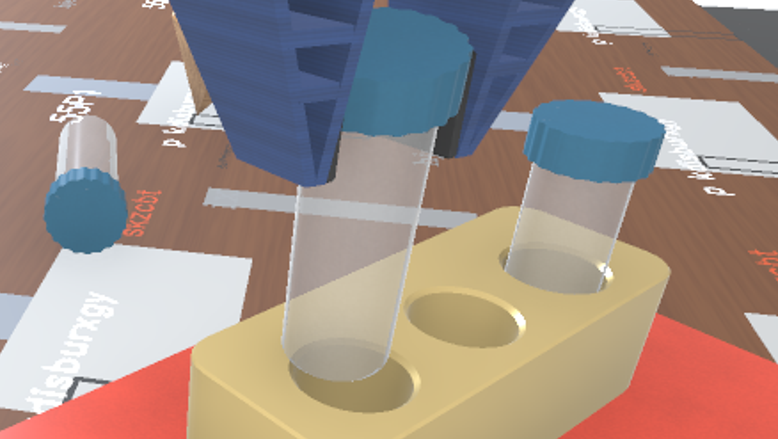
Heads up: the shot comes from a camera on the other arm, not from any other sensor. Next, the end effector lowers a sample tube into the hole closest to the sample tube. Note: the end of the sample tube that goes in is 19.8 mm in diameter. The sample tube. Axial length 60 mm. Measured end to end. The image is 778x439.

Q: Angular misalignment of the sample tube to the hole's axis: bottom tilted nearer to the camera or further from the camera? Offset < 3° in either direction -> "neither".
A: further
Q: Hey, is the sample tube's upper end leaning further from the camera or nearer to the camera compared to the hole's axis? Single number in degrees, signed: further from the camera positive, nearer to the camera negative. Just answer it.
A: -10
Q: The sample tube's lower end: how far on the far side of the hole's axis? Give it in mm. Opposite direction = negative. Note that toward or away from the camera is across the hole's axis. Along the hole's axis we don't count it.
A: +4.9
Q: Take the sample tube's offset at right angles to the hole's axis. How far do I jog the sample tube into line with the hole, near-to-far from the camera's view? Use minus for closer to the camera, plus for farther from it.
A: -4.9 mm
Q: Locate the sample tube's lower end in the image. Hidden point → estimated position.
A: (334, 347)
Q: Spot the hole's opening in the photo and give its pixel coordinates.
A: (353, 373)
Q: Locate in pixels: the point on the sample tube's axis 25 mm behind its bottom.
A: (351, 239)
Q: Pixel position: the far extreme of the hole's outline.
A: (358, 342)
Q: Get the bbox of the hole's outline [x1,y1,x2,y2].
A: [294, 340, 414, 409]
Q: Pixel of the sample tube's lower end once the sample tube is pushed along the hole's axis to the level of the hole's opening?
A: (333, 355)
